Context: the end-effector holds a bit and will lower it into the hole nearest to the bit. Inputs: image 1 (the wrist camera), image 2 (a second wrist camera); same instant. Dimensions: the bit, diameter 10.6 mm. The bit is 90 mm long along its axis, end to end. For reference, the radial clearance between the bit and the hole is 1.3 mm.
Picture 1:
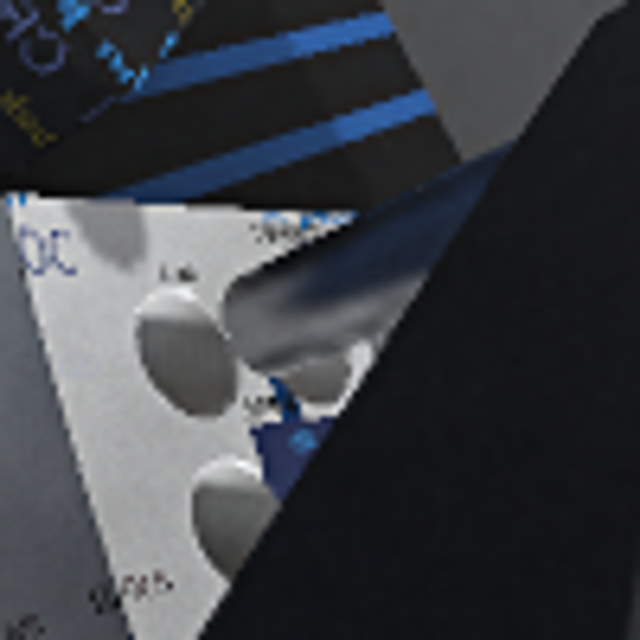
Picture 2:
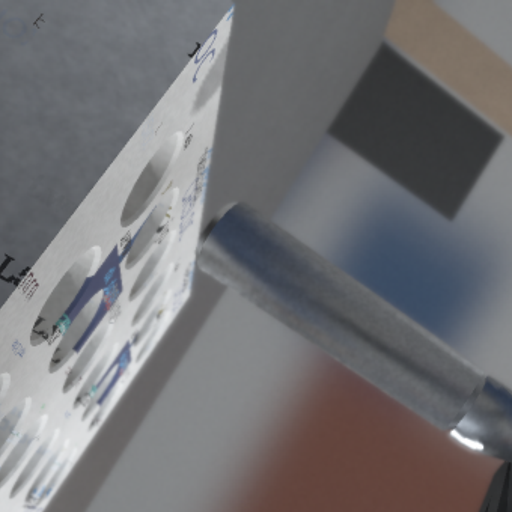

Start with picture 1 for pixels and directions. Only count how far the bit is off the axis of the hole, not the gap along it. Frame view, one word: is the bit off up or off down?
down
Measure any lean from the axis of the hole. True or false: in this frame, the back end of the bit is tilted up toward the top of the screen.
False
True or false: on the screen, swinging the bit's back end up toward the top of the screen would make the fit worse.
False
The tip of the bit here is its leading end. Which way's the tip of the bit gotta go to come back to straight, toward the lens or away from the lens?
Toward
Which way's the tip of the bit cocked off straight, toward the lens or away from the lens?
Away
